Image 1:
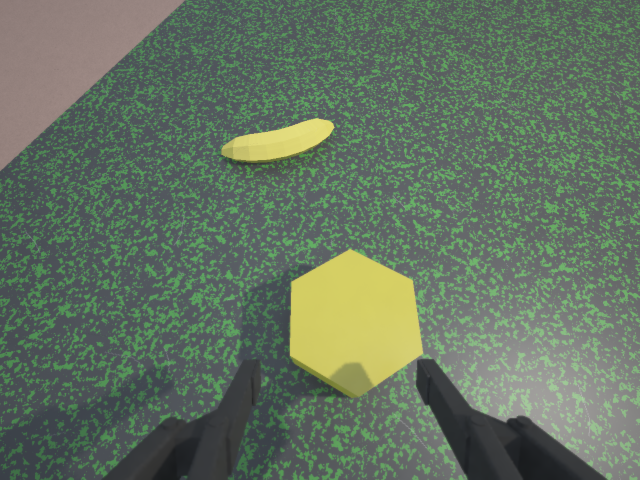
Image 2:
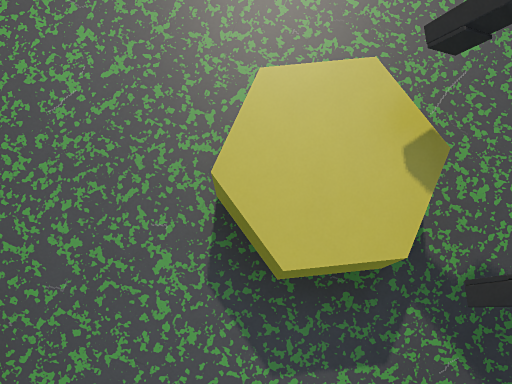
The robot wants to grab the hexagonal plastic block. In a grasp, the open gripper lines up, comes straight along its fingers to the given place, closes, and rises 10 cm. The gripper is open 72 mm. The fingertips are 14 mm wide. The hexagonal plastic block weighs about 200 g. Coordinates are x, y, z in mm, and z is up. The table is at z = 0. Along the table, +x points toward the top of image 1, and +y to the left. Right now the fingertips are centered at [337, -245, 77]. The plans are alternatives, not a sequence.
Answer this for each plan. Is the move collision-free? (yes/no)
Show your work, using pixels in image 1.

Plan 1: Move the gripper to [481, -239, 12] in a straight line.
Path of the gripper's tip: [338, 372] to [322, 191]
Height above the table: 77 mm to 12 mm
After 70 mm, a finger hits the hexagonal plastic block at [389, 277].
Answer: no

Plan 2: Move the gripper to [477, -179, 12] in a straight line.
Path of the gripper's tip: [338, 372] to [248, 195]
Height above the table: 77 mm to 12 mm
After 75 mm, a finger hits the hexagonal plastic block at [355, 279].
Answer: no

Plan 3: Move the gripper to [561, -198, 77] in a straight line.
Path of the gripper's tip: [338, 372] to [268, 53]
Height above the table: 77 mm to 77 mm
Nothing is in the way.
Answer: yes

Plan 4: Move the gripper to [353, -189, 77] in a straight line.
Path of the gripper's tip: [338, 372] to [221, 338]
Height above the table: 77 mm to 77 mm
Nothing is in the way.
Answer: yes
